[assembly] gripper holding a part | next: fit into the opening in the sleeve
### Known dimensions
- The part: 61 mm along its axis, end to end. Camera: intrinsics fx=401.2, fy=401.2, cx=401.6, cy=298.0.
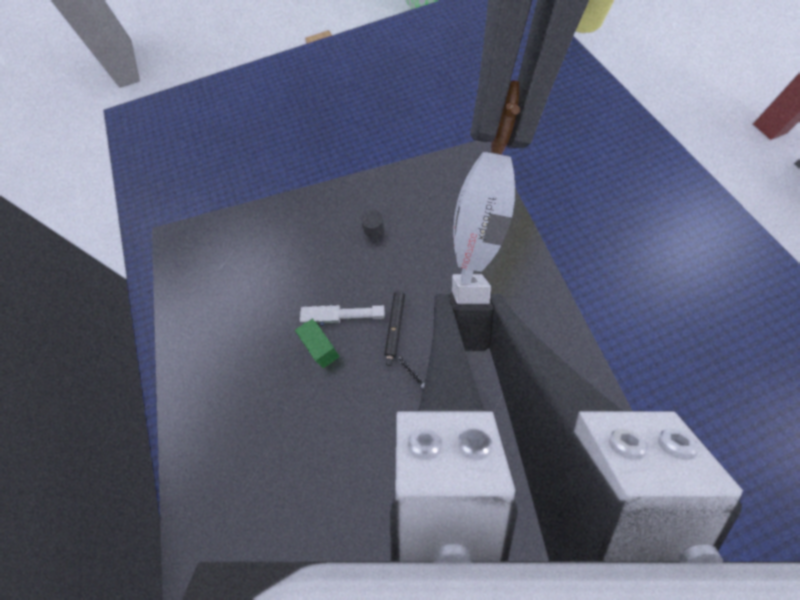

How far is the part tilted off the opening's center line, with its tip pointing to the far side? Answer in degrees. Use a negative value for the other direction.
0
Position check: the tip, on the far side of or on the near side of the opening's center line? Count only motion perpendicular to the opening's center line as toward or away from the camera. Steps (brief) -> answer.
Tip at [465, 280], opening at [470, 279]
Gap along the axis ≈ 0.4 mm
Pushed straight in, it lands at [465, 282]
Its miss has a component of 2.9 px to the near side
Scale that way ≈ 0.76 px/mm
Offset = 2.9 / 0.76 = 3.8 mm
Final answer: near side
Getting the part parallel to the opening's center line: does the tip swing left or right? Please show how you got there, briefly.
Tip at [465, 280]
50 mm back along its center line: [503, 123]
If it were straight, that would be at [473, 120]
The difference has a component of 31.0 px right
At about 3.41 px/mm, that's 31.0 / 3.41 = 9.1 mm
Its back end leans asin(9.1 / 50) = 10° that way, so its tip points left
Final answer: right
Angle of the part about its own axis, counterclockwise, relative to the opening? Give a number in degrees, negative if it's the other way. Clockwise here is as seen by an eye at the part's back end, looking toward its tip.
-4
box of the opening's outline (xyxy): [463, 276, 478, 282]
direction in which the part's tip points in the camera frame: [-0.18, 0.93, 0.33]
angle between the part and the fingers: 1°
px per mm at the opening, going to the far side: 0.7
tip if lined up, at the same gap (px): [470, 278]
